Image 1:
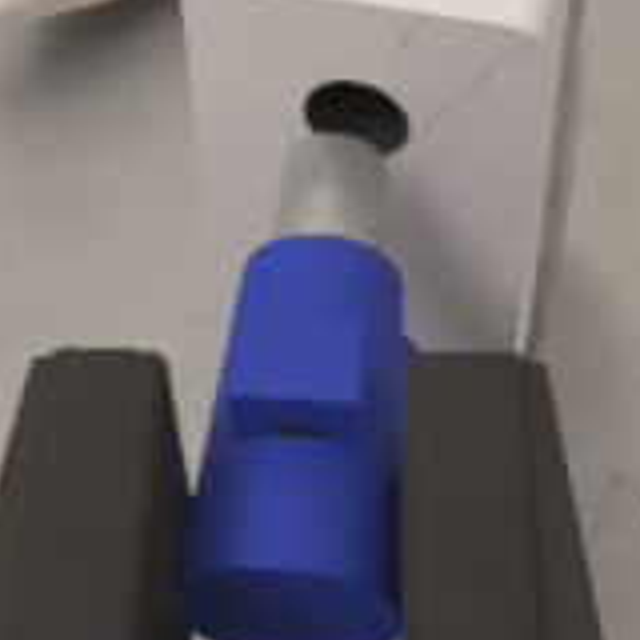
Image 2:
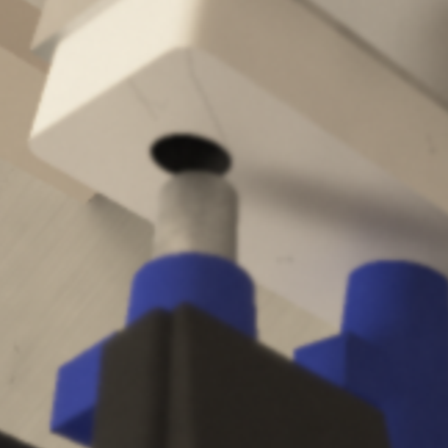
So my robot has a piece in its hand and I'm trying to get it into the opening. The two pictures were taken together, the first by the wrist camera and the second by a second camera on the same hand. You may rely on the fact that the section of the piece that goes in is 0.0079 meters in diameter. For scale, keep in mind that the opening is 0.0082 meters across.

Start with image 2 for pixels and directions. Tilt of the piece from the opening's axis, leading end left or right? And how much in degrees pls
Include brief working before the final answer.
Leading end at (198,196)
10 mm back along its center line: (193,282)
If it were straight, that would be at (181,289)
The difference has a component of 11.3 px right
At about 10.98 px/mm, that's 11.3 / 10.98 = 1.0 mm
Its rear end leans asin(1.0 / 10) = 6° that way, so its leading end points left
Answer: Left, 6 deg
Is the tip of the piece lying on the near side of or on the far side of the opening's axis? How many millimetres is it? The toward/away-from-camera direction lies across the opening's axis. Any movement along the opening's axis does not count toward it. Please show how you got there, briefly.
Image 2: leading end at (198,196), opening at (190,157)
Image 1: leading end at (335,167), opening at (356,119)
Let g be the gap along the axis, d the offset away from image 2's camera, and s the offset to the right in image 2
s ≈ 1.4 mm
In image 2 it looks 3.5 mm out along the axis: 0.84 g + 0.55 d = 3.5
In image 1 it looks -0.3 mm across the axis (right is positive): -0.67 d + 0.74 s = -0.3
Solving: g = 2.9 mm, d = 2.0 mm
Answer: Far side, 2.0 mm
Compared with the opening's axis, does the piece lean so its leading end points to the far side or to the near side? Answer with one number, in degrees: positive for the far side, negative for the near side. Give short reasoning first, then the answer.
If it were straight, the piece would be seen about 59° from end-on
It's seen about 51° from end-on
Its rear end leans 59 - 51 = 8° to the near side, so its leading end points to the far side
Answer: 8
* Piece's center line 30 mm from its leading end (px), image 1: (295,527)
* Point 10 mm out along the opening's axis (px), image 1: (321,221)
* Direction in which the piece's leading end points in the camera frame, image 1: [0.07, -0.65, 0.76]
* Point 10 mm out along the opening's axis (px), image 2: (172,247)
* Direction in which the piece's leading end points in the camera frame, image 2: [0.02, -0.68, 0.74]
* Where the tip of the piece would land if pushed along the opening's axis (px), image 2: (203,171)
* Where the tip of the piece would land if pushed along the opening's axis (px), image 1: (345,139)
